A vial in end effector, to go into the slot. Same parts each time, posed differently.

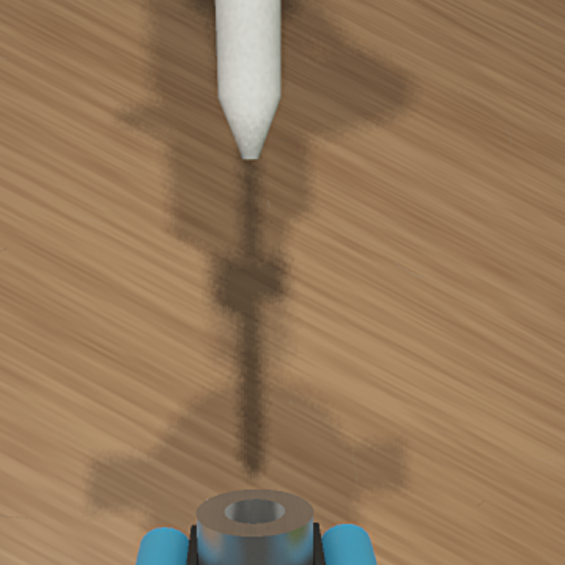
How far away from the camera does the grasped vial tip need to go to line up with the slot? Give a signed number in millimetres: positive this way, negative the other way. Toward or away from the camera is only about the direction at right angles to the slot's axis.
0

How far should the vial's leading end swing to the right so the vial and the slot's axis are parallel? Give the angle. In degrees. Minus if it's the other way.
0
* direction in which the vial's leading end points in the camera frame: [0.02, 0.95, 0.32]

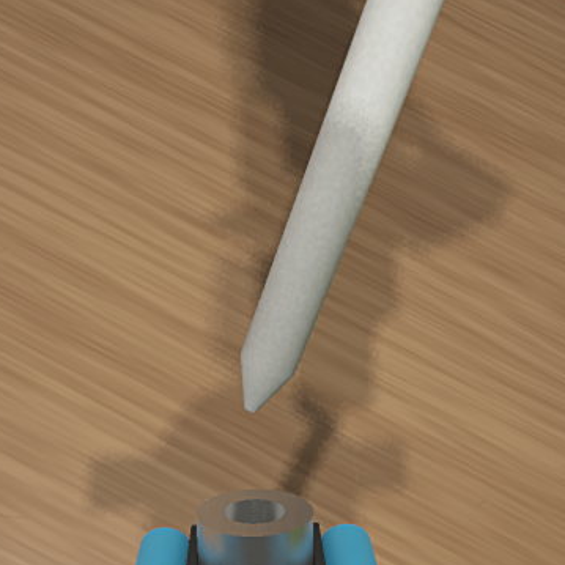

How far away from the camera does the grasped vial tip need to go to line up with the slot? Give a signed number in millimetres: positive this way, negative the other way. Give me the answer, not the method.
3

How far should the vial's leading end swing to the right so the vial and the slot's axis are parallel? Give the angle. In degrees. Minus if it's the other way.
20
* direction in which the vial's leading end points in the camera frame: [-0.33, 0.84, 0.42]

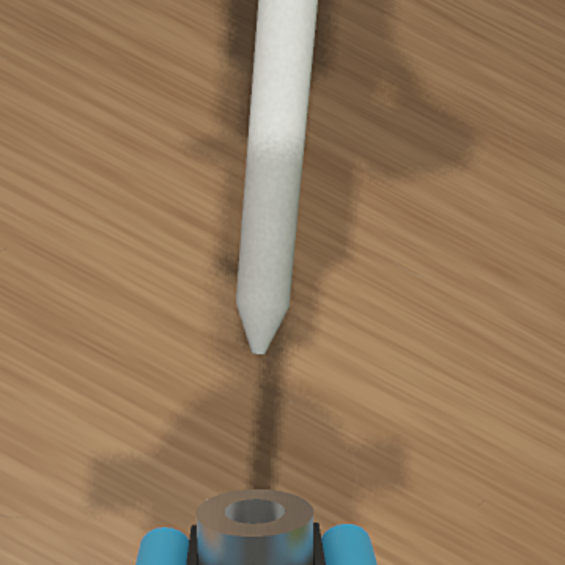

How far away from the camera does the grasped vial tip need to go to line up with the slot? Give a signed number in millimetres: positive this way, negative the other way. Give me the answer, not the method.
-6

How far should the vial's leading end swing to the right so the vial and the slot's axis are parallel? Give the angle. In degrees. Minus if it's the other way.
6
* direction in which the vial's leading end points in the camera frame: [-0.08, 0.97, 0.23]

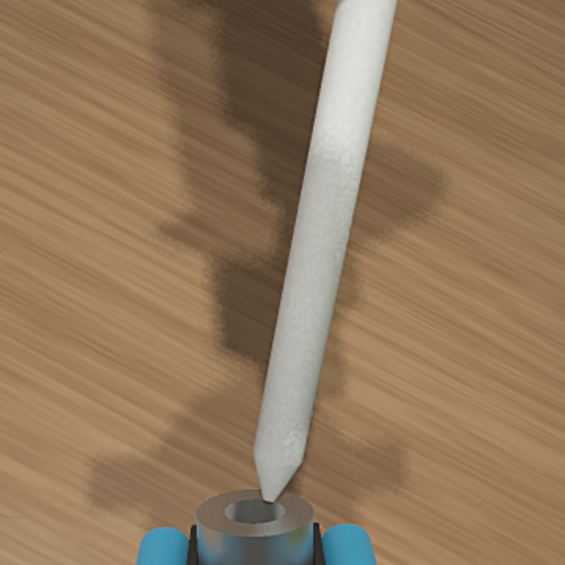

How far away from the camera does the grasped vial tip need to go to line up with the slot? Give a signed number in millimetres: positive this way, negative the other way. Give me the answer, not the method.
-4

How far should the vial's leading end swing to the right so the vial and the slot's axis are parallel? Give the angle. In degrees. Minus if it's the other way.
11
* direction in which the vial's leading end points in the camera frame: [-0.18, 0.95, 0.24]

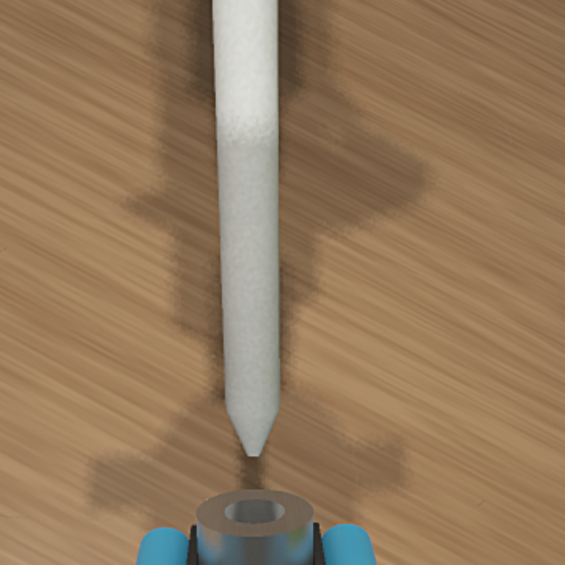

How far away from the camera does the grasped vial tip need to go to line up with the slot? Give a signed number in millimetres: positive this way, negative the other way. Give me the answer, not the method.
0

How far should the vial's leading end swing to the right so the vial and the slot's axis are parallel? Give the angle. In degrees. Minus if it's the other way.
0
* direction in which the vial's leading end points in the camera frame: [0.02, 0.95, 0.32]

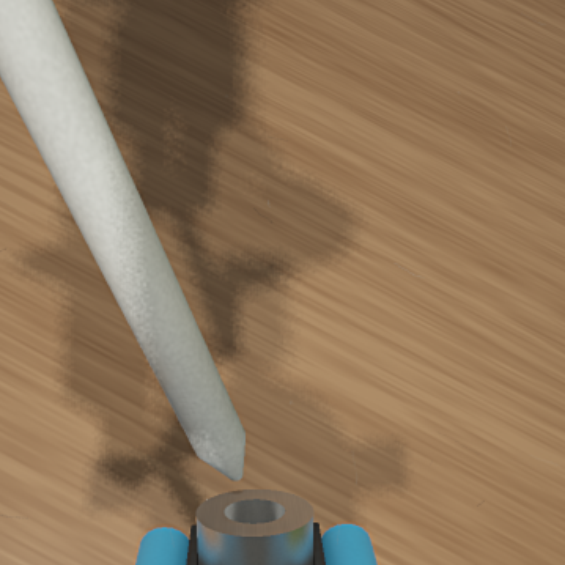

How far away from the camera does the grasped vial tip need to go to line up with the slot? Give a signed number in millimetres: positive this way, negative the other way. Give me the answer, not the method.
-2

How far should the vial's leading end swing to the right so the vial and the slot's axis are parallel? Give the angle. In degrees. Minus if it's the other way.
-18
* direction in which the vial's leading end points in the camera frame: [0.32, 0.73, 0.61]

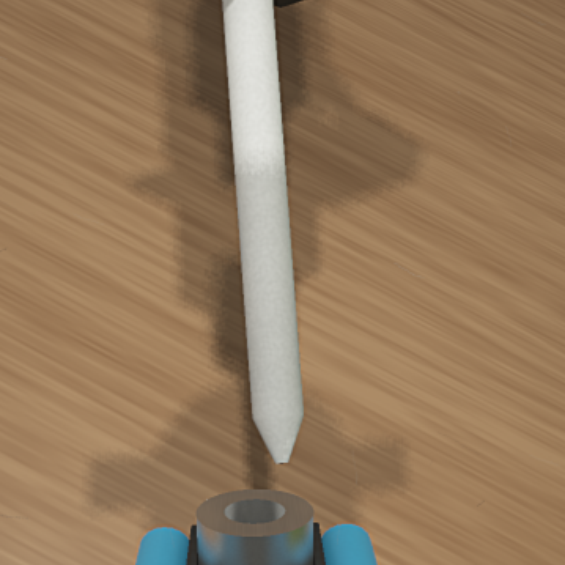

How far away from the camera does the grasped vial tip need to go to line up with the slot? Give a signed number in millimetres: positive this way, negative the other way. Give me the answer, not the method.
-2

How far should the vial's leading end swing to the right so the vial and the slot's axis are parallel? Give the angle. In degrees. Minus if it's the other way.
-3
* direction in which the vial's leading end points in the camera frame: [0.07, 1.00, -0.04]

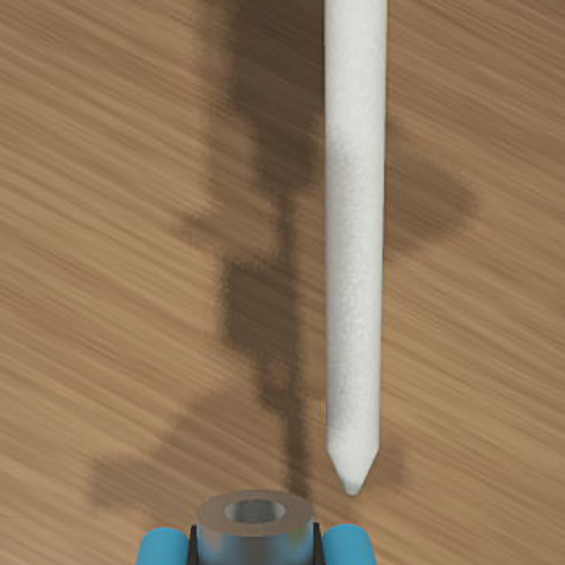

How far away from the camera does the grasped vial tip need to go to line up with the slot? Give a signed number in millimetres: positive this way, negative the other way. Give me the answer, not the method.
-2

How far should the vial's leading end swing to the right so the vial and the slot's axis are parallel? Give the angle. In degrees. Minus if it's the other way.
-1
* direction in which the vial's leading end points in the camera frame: [0.03, 0.96, 0.26]
